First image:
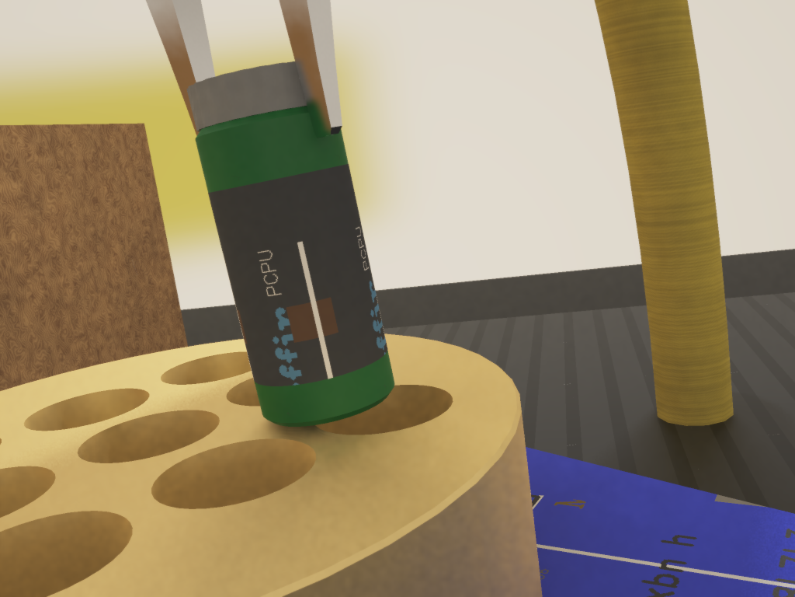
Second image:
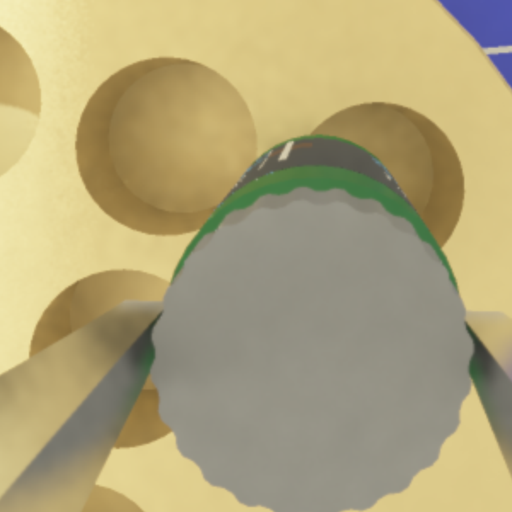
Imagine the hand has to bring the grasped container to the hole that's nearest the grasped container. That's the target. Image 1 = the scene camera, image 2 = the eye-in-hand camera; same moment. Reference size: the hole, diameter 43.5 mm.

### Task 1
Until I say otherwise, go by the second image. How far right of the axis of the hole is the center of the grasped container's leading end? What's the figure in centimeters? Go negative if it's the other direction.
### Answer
-1.50
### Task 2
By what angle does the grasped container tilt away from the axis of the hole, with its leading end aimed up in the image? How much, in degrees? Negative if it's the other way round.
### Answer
2
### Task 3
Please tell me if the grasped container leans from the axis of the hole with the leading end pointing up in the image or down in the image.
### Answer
Up
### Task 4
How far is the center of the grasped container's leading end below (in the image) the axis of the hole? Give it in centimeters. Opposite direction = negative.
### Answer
0.70
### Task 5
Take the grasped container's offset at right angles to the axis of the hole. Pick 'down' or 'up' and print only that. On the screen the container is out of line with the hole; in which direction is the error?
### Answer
down
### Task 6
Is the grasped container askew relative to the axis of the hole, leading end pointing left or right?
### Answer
Right
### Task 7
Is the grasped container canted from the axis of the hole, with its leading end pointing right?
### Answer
Yes
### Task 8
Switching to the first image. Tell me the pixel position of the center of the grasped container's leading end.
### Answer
[330, 403]
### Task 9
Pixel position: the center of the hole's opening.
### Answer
[382, 407]
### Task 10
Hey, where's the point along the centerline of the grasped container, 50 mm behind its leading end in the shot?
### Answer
[294, 246]
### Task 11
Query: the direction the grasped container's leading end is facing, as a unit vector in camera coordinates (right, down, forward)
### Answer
[0.20, 0.96, 0.18]
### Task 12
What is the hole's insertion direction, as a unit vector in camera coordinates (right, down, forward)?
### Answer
[0.14, 0.97, 0.19]
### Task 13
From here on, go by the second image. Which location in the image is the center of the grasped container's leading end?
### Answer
[317, 220]
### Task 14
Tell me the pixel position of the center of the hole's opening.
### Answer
[377, 189]
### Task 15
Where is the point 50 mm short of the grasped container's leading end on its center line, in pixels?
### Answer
[315, 267]
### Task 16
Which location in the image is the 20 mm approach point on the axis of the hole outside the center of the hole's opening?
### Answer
[389, 199]
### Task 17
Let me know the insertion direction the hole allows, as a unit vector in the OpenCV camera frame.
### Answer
[-0.08, 0.00, 1.00]
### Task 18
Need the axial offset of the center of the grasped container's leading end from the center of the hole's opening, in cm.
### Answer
0.27 cm
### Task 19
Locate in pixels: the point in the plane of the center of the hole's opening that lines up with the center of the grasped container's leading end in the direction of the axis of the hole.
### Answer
[317, 218]
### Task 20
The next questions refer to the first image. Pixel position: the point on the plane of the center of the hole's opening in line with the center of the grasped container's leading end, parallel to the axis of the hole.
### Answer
[331, 411]
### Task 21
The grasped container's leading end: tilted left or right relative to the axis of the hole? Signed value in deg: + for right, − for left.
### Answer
4
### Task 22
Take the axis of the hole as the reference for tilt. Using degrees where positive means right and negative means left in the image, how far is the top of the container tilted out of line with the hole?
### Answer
-4°
